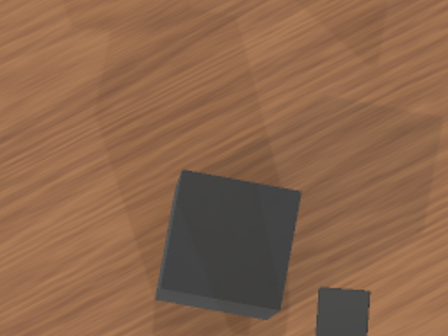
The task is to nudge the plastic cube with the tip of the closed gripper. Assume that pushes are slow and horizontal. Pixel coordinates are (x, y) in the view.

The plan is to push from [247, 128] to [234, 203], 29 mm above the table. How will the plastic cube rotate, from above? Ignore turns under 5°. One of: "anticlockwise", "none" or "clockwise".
none
